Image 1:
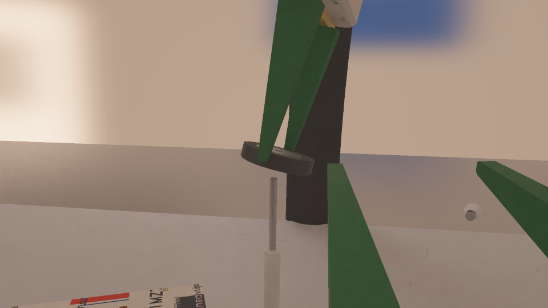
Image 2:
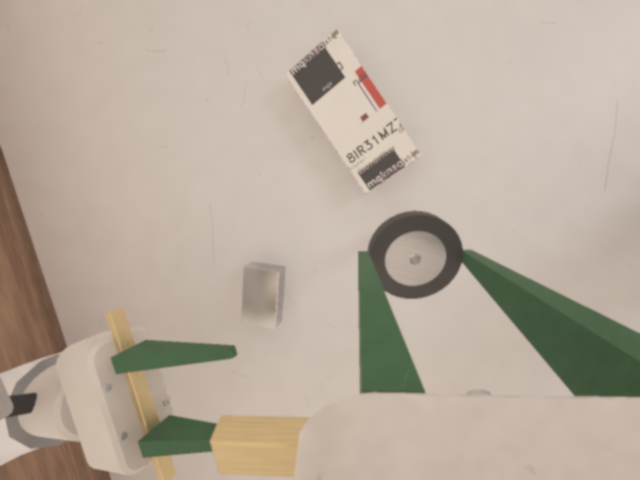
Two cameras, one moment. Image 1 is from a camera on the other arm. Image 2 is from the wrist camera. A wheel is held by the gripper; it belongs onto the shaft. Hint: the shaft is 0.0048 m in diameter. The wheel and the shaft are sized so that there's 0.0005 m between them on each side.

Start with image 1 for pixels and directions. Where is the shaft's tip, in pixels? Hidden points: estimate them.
[273, 177]
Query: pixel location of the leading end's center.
[275, 164]
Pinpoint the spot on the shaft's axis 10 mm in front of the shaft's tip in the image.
[273, 162]
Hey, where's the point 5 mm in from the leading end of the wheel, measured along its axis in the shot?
[277, 157]
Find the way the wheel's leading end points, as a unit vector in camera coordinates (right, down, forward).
[-0.25, 0.96, 0.11]
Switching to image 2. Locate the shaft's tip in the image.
[409, 246]
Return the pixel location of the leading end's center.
[410, 252]
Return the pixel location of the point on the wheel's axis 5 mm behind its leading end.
[413, 256]
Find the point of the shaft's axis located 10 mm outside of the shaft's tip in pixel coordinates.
[411, 250]
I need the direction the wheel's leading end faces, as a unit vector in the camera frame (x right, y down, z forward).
[0.05, -0.34, 0.94]
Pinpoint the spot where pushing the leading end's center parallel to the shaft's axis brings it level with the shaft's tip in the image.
[408, 249]
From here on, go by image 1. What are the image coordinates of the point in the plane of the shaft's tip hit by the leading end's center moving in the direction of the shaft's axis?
[275, 178]
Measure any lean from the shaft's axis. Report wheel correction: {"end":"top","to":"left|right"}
{"end":"top","to":"left"}
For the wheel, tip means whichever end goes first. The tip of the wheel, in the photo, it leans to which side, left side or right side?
left
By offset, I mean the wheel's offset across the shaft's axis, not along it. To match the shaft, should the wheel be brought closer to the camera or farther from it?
Farther
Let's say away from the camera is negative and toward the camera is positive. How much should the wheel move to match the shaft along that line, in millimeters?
-0.9 mm
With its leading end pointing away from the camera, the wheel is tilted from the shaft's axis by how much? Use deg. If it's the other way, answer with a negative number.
-4
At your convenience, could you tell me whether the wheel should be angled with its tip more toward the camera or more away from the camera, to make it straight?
Away
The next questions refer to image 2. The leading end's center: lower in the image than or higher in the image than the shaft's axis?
Lower
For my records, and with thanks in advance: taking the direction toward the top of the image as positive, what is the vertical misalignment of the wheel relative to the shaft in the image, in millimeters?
-1.6 mm
